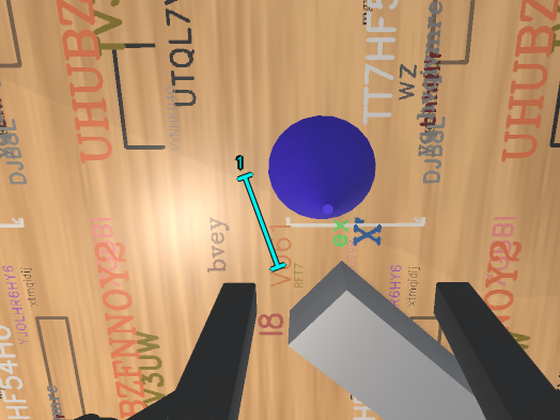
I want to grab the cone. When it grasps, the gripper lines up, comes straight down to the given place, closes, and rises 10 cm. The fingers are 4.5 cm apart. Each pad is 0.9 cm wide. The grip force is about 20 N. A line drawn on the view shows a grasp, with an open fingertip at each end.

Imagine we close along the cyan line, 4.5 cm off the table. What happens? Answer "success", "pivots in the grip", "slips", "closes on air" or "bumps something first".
closes on air
